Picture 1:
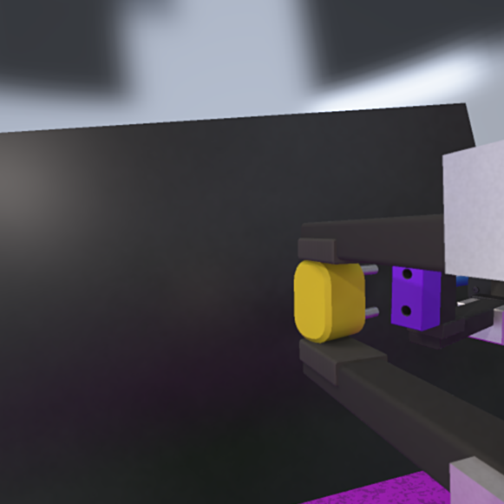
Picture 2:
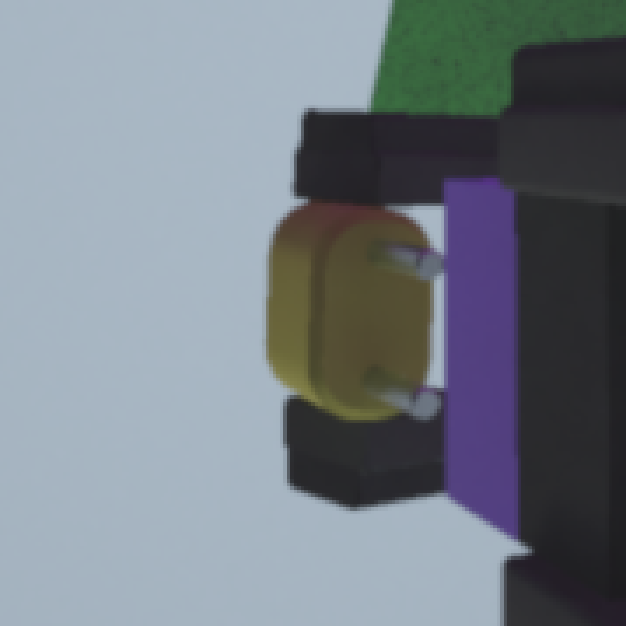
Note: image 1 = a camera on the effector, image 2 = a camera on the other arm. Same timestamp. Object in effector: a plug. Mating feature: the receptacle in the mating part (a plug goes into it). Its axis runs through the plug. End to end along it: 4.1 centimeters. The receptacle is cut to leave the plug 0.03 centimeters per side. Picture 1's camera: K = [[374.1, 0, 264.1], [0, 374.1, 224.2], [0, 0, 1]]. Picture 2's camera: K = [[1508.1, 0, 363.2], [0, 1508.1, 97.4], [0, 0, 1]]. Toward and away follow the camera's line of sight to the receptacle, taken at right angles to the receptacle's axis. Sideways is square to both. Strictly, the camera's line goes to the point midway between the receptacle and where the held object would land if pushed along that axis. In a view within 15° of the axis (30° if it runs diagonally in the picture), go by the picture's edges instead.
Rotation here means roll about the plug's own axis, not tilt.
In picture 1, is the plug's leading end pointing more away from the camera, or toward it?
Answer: Away
